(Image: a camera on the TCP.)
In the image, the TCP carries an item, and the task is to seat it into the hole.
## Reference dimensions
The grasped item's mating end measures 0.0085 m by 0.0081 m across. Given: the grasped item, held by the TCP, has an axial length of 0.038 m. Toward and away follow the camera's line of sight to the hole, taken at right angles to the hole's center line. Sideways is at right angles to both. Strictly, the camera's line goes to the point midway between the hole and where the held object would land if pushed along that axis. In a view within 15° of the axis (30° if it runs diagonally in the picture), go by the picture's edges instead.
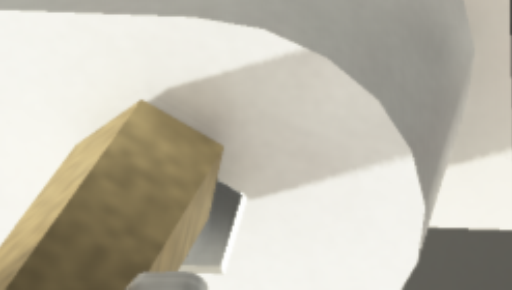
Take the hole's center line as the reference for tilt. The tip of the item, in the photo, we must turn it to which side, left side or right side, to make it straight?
left
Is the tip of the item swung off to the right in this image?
Yes.
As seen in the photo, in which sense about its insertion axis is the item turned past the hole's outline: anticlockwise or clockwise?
anticlockwise
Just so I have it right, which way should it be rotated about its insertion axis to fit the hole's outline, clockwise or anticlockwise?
Clockwise
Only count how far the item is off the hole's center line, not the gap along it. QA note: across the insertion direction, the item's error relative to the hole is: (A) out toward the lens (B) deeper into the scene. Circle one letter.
A
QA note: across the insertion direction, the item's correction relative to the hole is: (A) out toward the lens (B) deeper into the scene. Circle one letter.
B
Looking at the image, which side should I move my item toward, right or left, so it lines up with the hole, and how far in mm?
Right, 1.9 mm
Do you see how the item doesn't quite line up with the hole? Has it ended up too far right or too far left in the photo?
It's ended up too far left.
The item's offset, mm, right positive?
-1.9 mm
